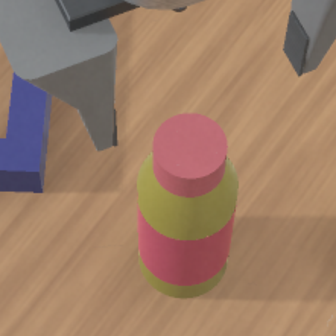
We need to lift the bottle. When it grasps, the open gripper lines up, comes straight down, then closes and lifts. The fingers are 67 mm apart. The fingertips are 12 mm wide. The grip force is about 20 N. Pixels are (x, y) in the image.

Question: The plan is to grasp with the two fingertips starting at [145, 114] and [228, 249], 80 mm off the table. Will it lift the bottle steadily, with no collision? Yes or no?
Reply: Yes
